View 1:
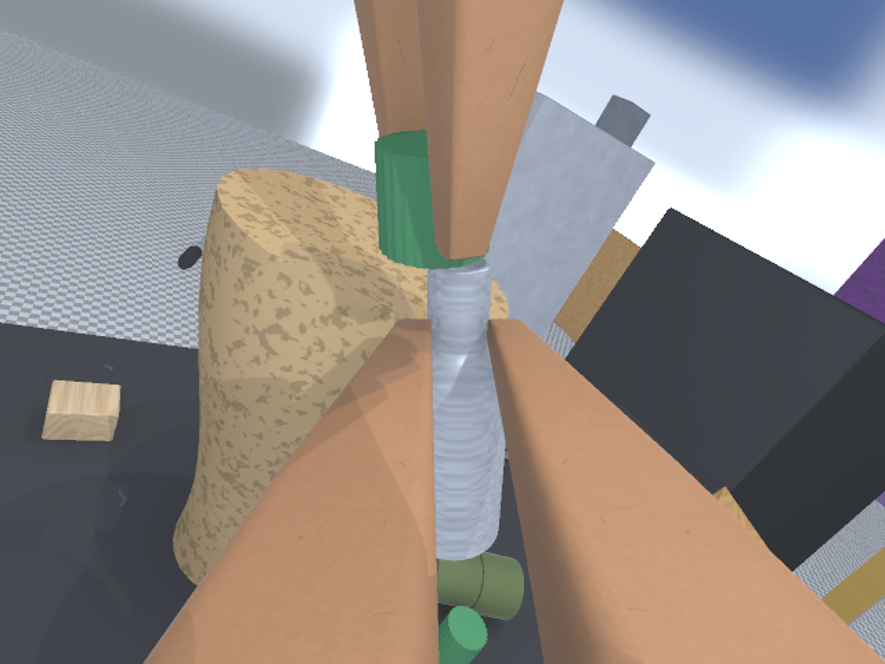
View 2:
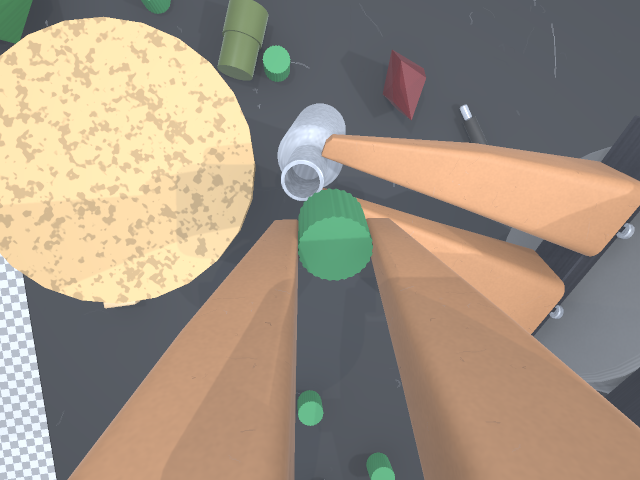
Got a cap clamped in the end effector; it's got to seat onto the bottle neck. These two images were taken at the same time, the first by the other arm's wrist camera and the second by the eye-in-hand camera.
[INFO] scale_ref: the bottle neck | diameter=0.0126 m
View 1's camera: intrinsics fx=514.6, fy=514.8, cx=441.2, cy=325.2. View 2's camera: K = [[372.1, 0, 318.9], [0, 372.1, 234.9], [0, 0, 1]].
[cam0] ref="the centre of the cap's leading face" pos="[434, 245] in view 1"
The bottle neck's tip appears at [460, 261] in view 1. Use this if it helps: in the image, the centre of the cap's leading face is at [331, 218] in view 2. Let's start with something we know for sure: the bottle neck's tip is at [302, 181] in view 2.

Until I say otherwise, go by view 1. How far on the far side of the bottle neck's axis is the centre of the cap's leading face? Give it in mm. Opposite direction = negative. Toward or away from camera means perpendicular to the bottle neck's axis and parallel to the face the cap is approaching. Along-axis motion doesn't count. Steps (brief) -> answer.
View 1: leading end at [434, 245], bottle neck at [460, 261]
View 2: leading end at [331, 218], bottle neck at [302, 181]
Let g be the gap along the axis, d the offset away from view 1's camera, and s the offset to the right in view 1
s ≈ -4.7 mm
In view 1 it looks 2.6 mm out along the axis: 0.95 g + 0.31 d + 0.01 s = 2.6
In view 2 it looks 11.2 mm across the axis (right is positive): -1.0 d + 0.03 s = 11.2
Solving: g = 6.5 mm, d = -11.3 mm
Answer: -11.3

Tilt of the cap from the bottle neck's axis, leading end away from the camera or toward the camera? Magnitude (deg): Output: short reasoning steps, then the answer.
If it were straight, the cap would be seen about 74° from end-on
It's seen about 67° from end-on
Its tail end leans 74 - 67 = 7° toward the camera, so its leading end points away from the camera
Answer: away, 7°

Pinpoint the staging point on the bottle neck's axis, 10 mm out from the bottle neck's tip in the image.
[461, 210]

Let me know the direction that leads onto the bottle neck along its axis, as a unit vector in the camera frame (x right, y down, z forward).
[-0.01, 0.90, 0.43]

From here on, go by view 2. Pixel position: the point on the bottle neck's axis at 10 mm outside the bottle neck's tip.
[297, 194]

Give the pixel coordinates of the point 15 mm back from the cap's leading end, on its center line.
[335, 246]

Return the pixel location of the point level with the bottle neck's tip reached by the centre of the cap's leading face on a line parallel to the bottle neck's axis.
[332, 209]

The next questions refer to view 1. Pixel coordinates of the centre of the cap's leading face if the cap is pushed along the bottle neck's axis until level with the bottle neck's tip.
[434, 282]

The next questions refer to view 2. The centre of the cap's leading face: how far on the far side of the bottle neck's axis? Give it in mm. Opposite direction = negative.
6.5
